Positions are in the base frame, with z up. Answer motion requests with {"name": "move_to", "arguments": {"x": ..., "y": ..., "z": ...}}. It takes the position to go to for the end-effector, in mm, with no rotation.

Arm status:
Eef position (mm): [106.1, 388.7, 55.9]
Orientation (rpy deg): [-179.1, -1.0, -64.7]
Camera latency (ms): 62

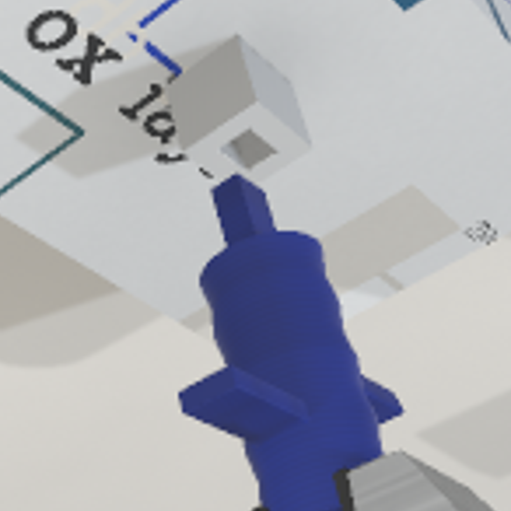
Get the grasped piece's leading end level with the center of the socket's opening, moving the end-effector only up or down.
{"name": "move_to", "arguments": {"x": 106.1, "y": 388.7, "z": 48.5}}
